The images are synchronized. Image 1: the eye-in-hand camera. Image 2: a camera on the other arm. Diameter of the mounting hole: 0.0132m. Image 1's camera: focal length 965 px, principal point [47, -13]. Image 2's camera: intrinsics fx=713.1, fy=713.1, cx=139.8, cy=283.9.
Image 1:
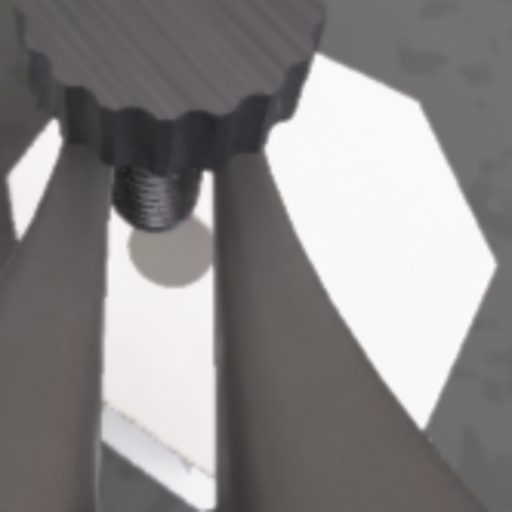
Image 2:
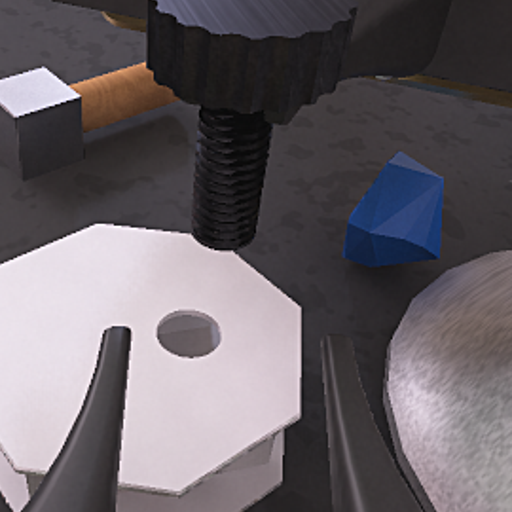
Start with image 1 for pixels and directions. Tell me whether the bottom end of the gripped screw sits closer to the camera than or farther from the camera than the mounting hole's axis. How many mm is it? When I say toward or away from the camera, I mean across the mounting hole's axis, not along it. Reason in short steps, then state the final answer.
Image 1: bottom at [153, 191], mounting hole at [171, 245]
Image 2: bottom at [222, 231], mounting hole at [188, 333]
Let g be the gap along the axis, d the offset away from image 1's camera, and s the offset to the right in image 1
s ≈ -3.2 mm
In image 1 it looks 6.2 mm out along the axis: 0.39 g + 0.92 d + 0.02 s = 6.2
In image 2 it looks 18.7 mm out along the axis: 0.68 g - 0.68 d + 0.27 s = 18.7
Solving: g = 25.0 mm, d = -3.8 mm
Answer: 3.8 mm closer
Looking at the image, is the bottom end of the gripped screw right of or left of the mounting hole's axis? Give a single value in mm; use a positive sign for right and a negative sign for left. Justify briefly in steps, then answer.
Bottom at [153, 191], mounting hole at [171, 245]
Gap along the axis ≈ 25.0 mm
Pushed straight in, it lands at [147, 266]
Its miss has a component of 21.6 px left
Scale that way ≈ 6.82 px/mm
Offset = 21.6 / 6.82 = 3.2 mm
Answer: -3.2
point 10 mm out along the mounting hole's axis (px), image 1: [174, 217]
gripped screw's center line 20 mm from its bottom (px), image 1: [159, 110]
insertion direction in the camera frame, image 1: [0.05, 0.61, 0.79]
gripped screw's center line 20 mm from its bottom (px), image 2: [234, 134]
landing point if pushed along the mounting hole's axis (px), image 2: [210, 326]
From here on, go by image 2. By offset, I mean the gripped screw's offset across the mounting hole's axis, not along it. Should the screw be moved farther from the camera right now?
No
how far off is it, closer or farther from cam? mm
farther, 2.4 mm
